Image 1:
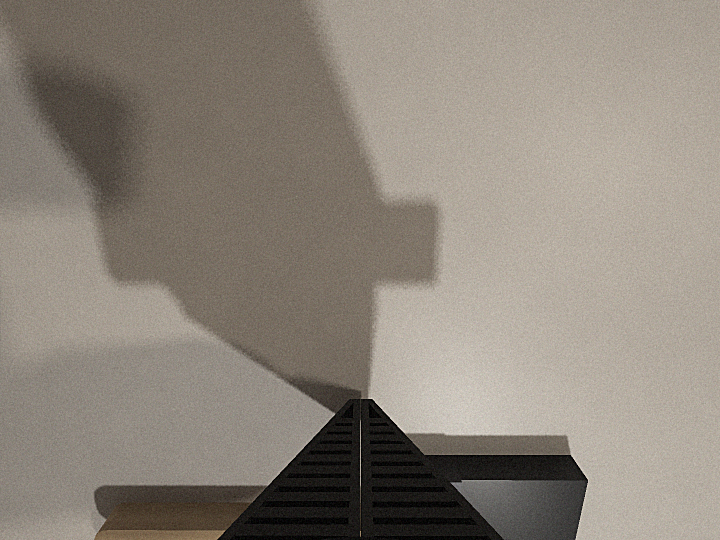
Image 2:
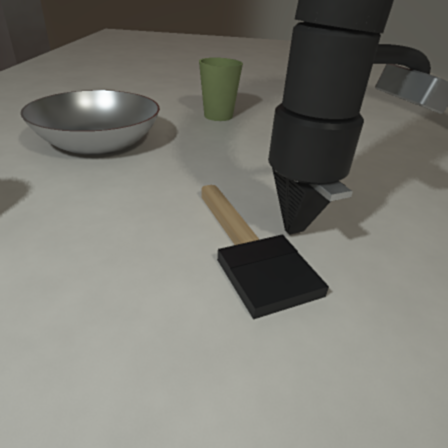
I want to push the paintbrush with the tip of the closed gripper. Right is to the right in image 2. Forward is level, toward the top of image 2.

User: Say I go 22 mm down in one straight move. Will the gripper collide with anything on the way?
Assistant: Yes.
